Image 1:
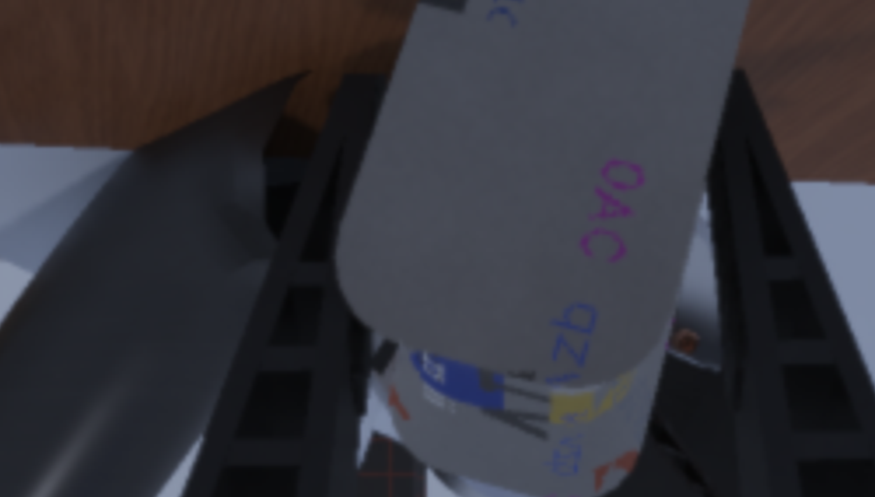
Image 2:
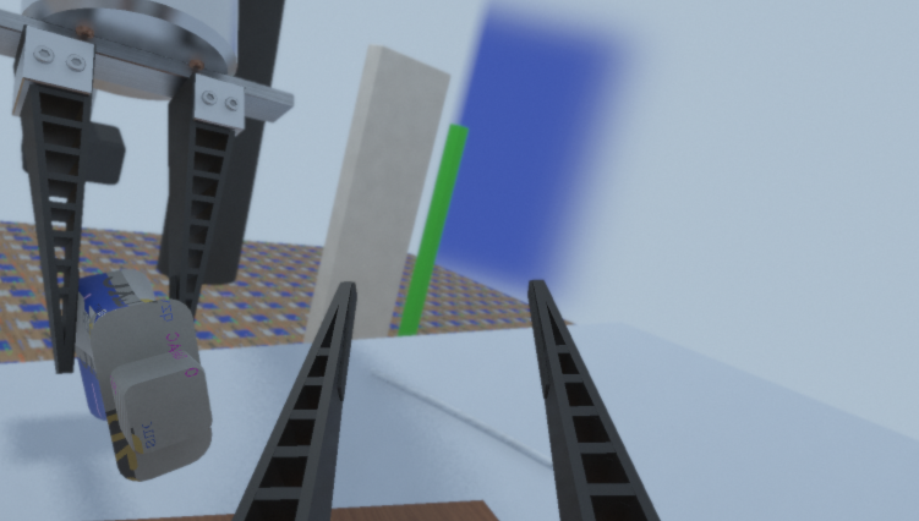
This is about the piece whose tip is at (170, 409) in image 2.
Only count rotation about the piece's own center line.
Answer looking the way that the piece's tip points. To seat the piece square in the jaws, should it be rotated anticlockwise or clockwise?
Anticlockwise
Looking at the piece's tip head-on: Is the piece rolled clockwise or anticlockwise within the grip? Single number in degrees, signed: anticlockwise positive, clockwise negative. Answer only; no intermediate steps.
16
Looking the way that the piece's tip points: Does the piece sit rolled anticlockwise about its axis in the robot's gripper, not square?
No
